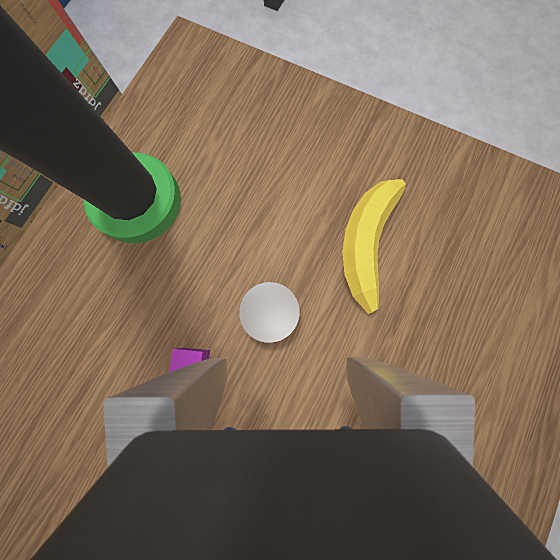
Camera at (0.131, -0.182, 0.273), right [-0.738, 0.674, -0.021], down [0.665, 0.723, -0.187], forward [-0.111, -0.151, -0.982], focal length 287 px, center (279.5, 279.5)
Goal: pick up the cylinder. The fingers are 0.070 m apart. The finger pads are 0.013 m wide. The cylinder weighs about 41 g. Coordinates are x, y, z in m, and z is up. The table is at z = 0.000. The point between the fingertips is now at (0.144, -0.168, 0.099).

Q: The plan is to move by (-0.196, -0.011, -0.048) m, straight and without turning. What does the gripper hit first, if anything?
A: Nothing

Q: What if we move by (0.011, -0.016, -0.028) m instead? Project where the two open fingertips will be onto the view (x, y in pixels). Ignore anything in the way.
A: (207, 357) and (310, 356)

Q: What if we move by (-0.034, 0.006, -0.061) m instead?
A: (279, 336) and (367, 335)
